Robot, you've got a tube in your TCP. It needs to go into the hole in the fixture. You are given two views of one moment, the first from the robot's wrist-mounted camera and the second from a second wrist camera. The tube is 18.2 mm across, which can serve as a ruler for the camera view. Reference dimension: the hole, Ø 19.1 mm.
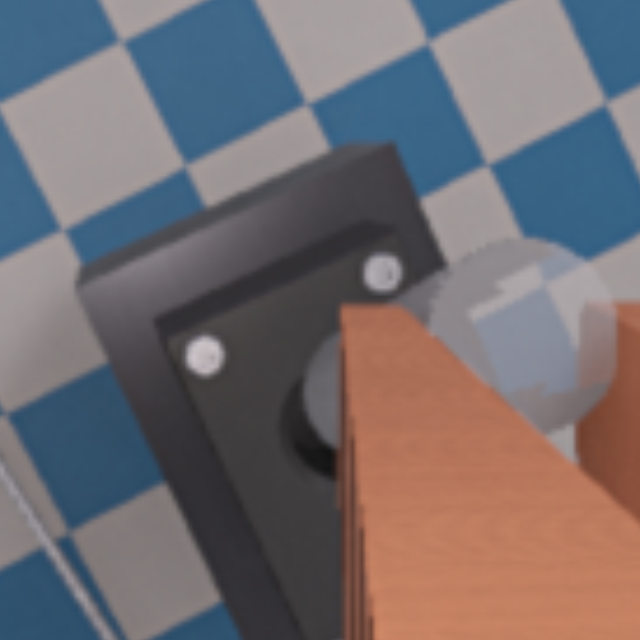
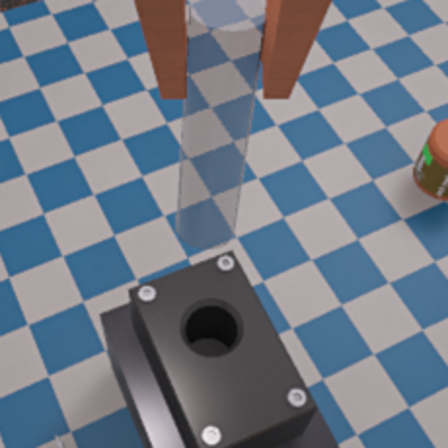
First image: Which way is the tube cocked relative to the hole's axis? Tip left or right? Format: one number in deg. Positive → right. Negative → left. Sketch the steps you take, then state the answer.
Tip at [369, 392]
50 mm back along its center line: [460, 359]
If it were straight, that would be at [444, 459]
The difference has a component of 17.2 px right
At about 9.34 px/mm, that's 17.2 / 9.34 = 1.8 mm
Its tail end leans asin(1.8 / 50) = 2° that way, so its tip points left
Final answer: -2

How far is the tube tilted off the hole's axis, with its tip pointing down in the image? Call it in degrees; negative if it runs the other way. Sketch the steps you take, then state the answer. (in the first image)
Tip at [369, 392]
50 mm back along its center line: [460, 359]
If it were straight, that would be at [444, 459]
The difference has a component of 97.9 px up in the image
At about 9.39 px/mm, that's 97.9 / 9.39 = 10.4 mm
Its tail end leans asin(10.4 / 50) = 12° that way, so its tip points down in the image
Final answer: +12

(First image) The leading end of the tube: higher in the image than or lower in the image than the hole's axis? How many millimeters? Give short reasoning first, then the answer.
Tip at [369, 392], hole at [348, 426]
Gap along the axis ≈ 46.3 mm
Pushed straight in, it lands at [324, 352]
Its miss has a component of 74.9 px up in the image
Scale that way ≈ 6.06 px/mm
Offset = 74.9 / 6.06 = 12.4 mm
Final answer: higher, 12.4 mm

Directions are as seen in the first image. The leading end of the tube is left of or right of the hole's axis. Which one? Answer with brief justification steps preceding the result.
Tip at [369, 392], hole at [348, 426]
Gap along the axis ≈ 46.3 mm
Pushed straight in, it lands at [324, 352]
Its miss has a component of 24.5 px left
Scale that way ≈ 6.06 px/mm
Offset = 24.5 / 6.06 = 4.0 mm
Final answer: left
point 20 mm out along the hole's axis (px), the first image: [367, 447]
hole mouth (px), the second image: [211, 327]
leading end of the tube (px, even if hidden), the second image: [205, 229]
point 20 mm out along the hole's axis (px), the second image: [214, 303]
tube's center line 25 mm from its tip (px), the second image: [211, 168]
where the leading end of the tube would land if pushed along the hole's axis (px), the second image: [200, 295]

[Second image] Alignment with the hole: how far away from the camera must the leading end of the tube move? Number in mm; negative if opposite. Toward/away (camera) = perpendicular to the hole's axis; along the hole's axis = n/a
-12.0

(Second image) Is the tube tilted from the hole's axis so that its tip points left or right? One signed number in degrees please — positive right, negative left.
-1
